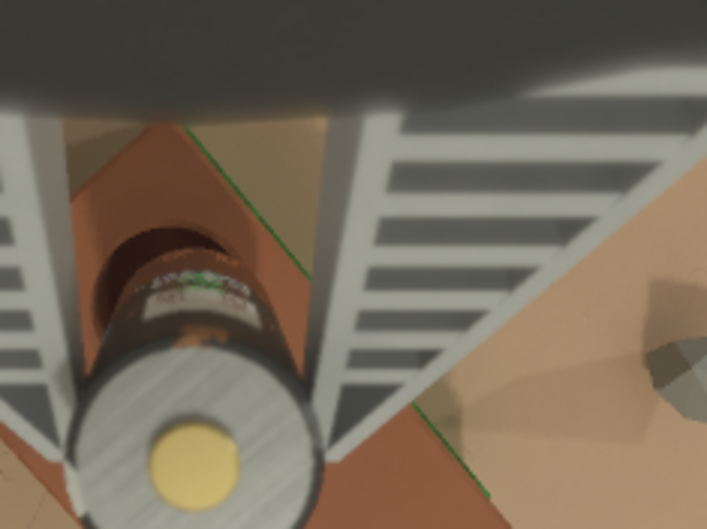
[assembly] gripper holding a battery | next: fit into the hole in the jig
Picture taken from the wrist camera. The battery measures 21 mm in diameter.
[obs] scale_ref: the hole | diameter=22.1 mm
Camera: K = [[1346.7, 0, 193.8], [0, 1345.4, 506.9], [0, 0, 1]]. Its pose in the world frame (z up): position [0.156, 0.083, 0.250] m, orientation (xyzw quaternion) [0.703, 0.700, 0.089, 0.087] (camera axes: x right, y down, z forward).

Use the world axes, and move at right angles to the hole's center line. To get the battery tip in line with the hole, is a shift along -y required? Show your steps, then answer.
Move right ≈ -3.3 mm, along [0.00, 1.00, 0.00]
Move toward the bottom of the picture ≈ -1.4 mm, along [1.00, 0.00, 0.00]
y: -3.3 × 1.0 + -1.4 × 0.0 = -3.3 mm
Final answer: yes
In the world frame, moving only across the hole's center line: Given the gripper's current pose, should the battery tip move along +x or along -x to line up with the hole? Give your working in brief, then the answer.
Move right ≈ -3.3 mm, along [0.00, 1.00, 0.00]
Move toward the bottom of the picture ≈ -1.4 mm, along [1.00, 0.00, 0.00]
x: -3.3 × 0.0 + -1.4 × 1.0 = -1.4 mm
Final answer: -x
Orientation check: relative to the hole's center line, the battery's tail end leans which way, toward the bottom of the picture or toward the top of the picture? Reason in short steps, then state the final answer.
Tip at (194, 329)
50 mm back along its center line: (194, 411)
If it were straight, that would be at (196, 392)
The difference has a component of 18.5 px toward the bottom of the picture
At about 10.5 px/mm, that's 18.5 / 10.5 = 1.8 mm
Its tail end leans asin(1.8 / 50) = 2° that way, so its tip points toward the top of the picture
Final answer: down
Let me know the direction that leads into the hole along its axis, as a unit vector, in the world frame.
[0.00, 0.00, -1.00]
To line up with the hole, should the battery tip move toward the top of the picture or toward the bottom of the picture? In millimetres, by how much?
up, 1.4 mm
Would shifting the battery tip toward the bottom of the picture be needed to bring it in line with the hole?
no
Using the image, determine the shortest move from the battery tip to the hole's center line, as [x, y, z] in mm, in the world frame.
[-1.4, -3.3, 0.0]
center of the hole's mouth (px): (170, 308)
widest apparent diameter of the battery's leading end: 161 px
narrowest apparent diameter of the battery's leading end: 159 px
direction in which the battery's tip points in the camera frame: [0.00, -0.28, 0.96]
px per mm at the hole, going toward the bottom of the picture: 7.3
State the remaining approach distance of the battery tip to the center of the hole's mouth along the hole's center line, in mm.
Unclear from nearly end-on: about 1 to 21 mm. A side view would help.
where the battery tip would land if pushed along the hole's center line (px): (193, 318)
